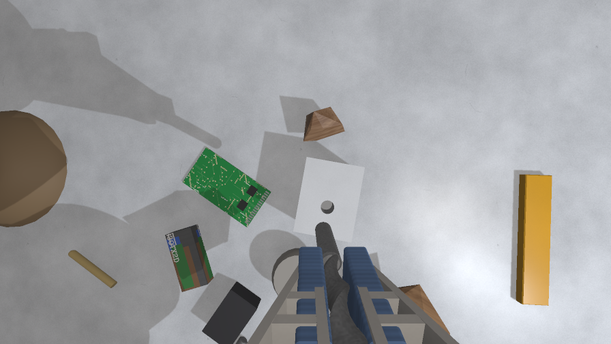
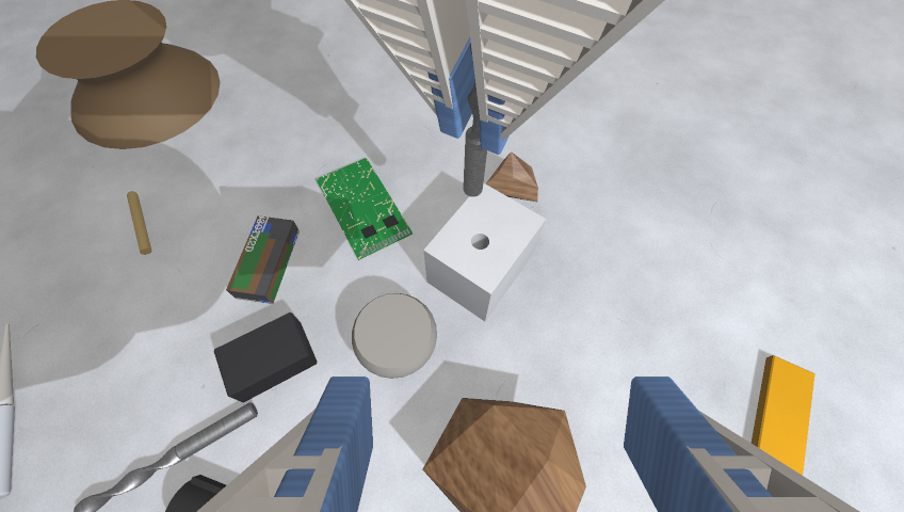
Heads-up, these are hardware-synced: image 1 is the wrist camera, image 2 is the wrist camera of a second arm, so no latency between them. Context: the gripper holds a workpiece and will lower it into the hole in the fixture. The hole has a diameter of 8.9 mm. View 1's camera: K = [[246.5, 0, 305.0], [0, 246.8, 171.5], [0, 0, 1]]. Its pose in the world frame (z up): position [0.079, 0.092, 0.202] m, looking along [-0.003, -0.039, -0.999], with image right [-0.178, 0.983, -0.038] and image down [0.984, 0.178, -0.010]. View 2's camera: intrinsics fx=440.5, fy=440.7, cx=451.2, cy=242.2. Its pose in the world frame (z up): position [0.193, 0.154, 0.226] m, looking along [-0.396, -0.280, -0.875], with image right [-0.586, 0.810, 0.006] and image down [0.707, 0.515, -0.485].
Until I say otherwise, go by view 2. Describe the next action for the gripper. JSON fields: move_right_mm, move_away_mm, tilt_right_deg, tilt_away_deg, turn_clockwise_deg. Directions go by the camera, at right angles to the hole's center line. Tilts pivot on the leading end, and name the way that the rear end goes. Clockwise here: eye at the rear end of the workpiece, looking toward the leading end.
{"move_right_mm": 5.6, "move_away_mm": 2.8, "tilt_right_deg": 0, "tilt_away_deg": 6, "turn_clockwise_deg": 0}
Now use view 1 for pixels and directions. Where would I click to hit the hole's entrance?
(327, 207)
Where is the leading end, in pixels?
(323, 229)
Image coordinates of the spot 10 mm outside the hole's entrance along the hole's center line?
(328, 209)
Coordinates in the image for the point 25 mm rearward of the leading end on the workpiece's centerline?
(327, 250)
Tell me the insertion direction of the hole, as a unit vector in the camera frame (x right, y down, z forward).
[0.04, 0.01, 1.00]
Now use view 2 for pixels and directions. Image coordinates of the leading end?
(472, 189)
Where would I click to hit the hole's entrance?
(480, 241)
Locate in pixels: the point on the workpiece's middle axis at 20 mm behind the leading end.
(475, 160)
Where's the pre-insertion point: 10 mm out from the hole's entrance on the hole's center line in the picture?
(481, 231)
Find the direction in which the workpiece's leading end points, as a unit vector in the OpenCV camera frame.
[0.00, 0.39, 0.92]
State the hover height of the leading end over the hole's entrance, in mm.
46
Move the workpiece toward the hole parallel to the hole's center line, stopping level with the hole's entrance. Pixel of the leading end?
(468, 245)
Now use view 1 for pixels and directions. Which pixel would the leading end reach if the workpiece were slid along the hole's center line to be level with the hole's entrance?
(320, 213)
